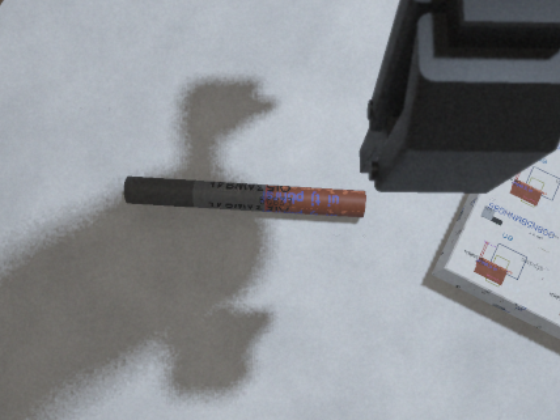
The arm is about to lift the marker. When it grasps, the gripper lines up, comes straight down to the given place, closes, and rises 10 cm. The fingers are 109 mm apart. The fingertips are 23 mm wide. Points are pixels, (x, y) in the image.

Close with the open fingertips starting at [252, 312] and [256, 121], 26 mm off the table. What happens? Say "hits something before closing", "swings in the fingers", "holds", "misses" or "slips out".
misses
